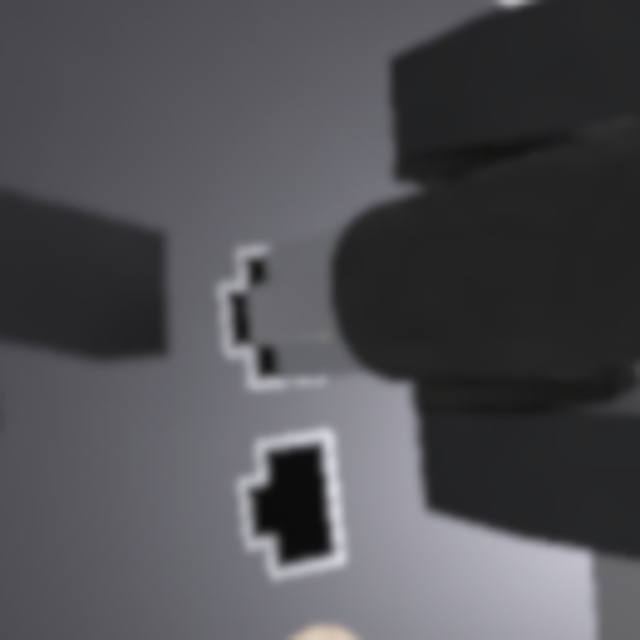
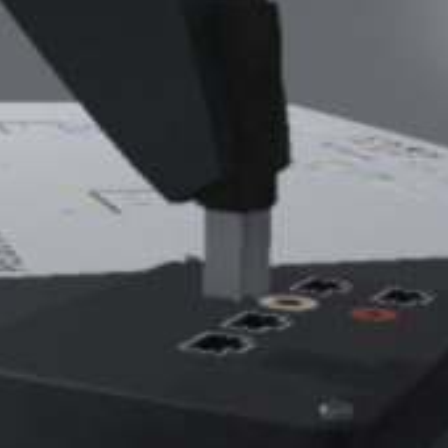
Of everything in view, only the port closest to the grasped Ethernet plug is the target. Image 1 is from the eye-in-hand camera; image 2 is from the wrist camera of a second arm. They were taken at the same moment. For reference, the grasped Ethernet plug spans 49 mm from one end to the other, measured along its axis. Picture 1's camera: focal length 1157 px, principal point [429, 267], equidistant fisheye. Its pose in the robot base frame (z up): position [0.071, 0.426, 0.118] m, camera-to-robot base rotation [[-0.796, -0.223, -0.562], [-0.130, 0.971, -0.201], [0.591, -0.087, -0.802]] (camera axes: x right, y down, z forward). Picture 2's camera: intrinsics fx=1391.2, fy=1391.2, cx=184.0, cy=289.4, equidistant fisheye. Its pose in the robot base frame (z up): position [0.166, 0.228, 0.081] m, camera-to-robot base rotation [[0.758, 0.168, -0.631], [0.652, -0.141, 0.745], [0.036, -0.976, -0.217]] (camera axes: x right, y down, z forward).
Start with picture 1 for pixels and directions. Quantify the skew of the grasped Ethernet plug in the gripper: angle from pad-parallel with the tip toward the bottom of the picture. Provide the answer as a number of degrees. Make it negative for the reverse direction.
4
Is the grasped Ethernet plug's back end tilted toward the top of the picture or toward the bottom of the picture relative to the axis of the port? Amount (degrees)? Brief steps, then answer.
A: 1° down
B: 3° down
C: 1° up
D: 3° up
Tip at [303, 312]
30 mm back along its center line: [527, 267]
If it were straight, that would be at [529, 288]
The difference has a component of 20.5 px toward the top of the picture
At about 14.93 px/mm, that's 20.5 / 14.93 = 1.4 mm
Its back end leans asin(1.4 / 30) = 3° that way, so its tip points toward the bottom of the picture
Answer: D
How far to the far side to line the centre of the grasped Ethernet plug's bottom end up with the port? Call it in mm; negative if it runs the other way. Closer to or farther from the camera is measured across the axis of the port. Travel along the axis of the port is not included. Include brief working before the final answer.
Picture 1: tip at [303, 312], port at [281, 315]
Picture 2: tip at [234, 290], port at [214, 343]
Let g be the gap along the axis, d the offset away from picture 1's camera, and s the offset downward in picture 1
s ≈ 0.0 mm
In picture 1 it looks 2.0 mm out along the axis: 0.49 g + 0.87 d = 2.0
In picture 2 it looks 9.1 mm out along the axis: 0.97 g + 0.09 d + 0.23 s = 9.1
Solving: g = 9.7 mm, d = -3.1 mm
Answer: 3.1
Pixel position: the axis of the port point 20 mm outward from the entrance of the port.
[399, 302]
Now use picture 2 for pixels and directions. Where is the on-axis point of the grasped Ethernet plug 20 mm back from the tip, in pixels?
[237, 175]
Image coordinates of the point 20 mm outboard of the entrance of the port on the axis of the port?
[219, 230]
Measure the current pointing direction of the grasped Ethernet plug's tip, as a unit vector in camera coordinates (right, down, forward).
[-0.02, 0.97, 0.26]
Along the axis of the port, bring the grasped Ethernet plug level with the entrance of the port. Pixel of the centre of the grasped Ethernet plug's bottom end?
[231, 345]
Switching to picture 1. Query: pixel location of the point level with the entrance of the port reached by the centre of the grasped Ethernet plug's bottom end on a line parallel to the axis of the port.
[252, 318]
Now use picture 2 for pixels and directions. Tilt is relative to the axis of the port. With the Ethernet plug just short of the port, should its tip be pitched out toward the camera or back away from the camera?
Out toward the camera
